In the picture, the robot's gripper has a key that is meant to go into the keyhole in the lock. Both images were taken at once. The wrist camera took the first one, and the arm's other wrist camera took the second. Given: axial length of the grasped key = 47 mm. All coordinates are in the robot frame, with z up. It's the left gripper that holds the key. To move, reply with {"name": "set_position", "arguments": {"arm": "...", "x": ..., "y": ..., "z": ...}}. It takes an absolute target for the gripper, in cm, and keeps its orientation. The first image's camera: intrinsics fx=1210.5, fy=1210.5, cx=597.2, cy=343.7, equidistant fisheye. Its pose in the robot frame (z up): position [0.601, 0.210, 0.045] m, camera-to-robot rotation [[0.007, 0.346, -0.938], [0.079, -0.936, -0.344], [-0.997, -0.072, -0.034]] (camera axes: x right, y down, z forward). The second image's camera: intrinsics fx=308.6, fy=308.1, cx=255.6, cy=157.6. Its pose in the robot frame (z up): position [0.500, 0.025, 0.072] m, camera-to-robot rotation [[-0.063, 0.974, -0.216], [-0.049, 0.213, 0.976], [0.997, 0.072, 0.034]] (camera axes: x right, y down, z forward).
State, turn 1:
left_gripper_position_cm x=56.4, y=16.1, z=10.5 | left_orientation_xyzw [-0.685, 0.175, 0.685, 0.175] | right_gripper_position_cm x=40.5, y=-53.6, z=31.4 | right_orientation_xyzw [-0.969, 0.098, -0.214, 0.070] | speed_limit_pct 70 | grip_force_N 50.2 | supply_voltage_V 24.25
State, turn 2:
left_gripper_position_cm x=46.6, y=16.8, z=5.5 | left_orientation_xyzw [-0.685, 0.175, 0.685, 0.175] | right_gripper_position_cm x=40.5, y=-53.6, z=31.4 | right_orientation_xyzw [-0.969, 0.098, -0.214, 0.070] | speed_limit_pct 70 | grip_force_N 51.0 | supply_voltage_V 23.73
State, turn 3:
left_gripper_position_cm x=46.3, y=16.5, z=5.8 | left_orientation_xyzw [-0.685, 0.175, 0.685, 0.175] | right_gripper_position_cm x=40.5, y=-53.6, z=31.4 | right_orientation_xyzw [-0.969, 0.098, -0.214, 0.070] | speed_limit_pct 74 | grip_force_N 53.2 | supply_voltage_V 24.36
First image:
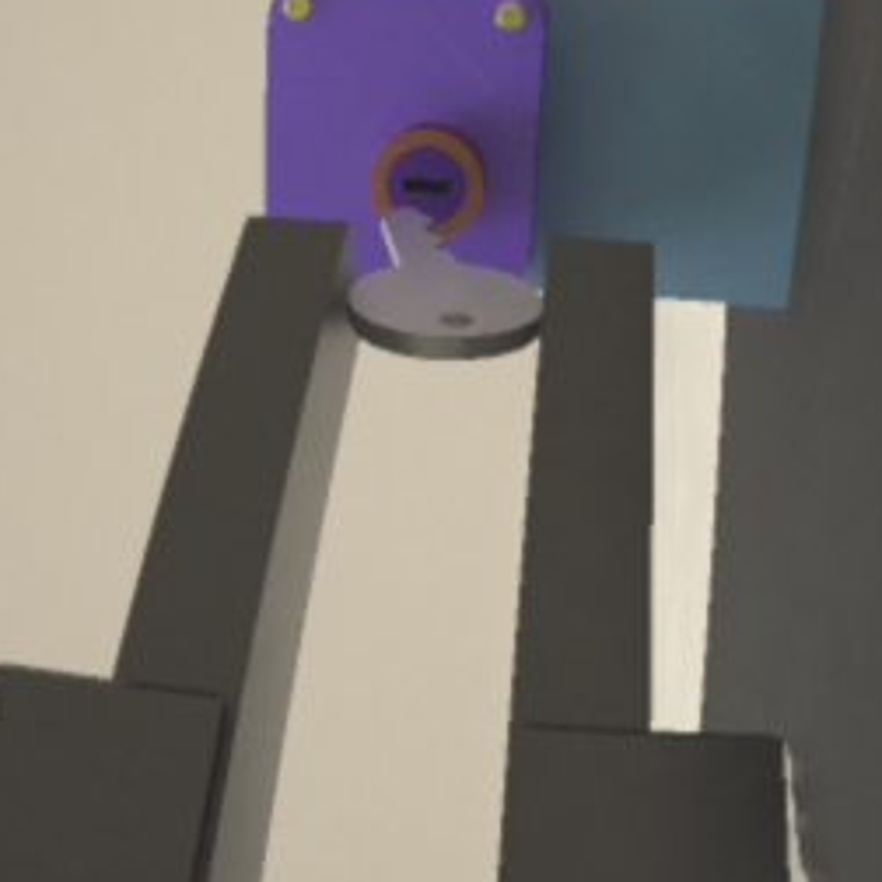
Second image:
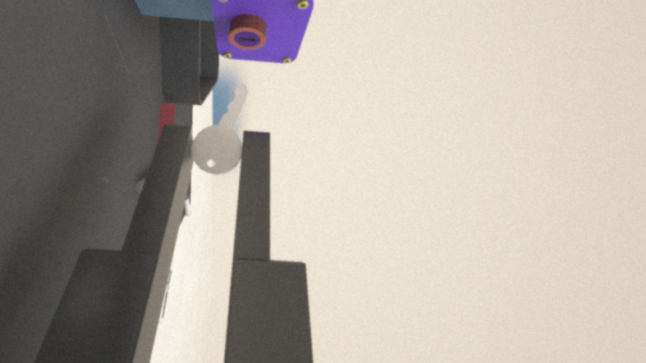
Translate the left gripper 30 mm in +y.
{"name": "set_position", "arguments": {"arm": "left", "x": 46.3, "y": 19.5, "z": 5.8}}
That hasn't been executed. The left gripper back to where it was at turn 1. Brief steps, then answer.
Now at x=46.3, y=16.5, z=5.8
Move by x=10.1, y=-0.4, z=4.7
x: 46.3 + 10.1 = 56.4
y: 16.5 - 0.4 = 16.1
z: 5.8 + 4.7 = 10.5
So: {"name": "set_position", "arguments": {"arm": "left", "x": 56.4, "y": 16.1, "z": 10.5}}
